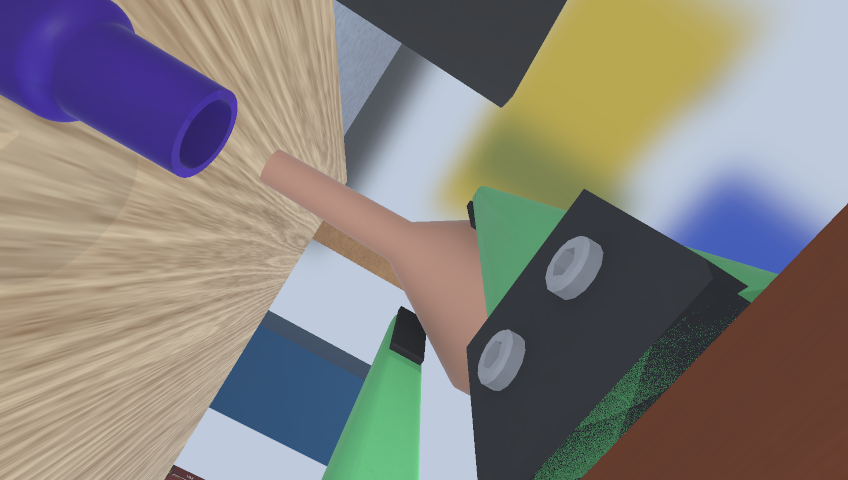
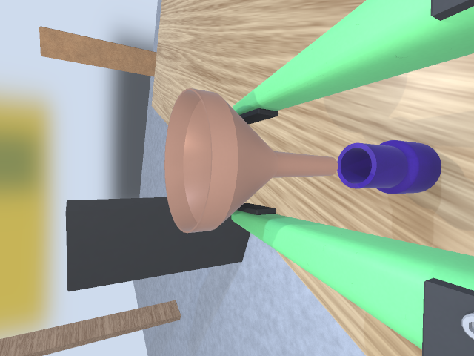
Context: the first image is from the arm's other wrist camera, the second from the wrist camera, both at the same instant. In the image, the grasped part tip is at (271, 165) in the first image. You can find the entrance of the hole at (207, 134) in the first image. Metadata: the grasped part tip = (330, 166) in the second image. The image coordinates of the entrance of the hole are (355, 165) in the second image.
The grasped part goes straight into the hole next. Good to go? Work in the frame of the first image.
Yes. It's lined up and straight, so slide it straight in.
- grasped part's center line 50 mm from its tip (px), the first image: (416, 250)
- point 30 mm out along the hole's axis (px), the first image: (300, 189)
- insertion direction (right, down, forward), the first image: [-0.86, -0.51, -0.12]
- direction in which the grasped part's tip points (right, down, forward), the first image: [-0.85, -0.51, -0.12]
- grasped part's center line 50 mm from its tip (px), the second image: (261, 164)
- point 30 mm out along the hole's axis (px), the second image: (320, 164)
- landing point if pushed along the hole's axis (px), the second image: (351, 167)
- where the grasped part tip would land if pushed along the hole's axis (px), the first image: (213, 132)
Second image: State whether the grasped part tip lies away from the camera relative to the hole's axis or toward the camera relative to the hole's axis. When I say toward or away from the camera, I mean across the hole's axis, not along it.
away
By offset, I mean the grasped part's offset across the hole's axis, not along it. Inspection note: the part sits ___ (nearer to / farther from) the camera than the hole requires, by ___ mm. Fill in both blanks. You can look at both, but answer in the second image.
Farther from, 3 mm
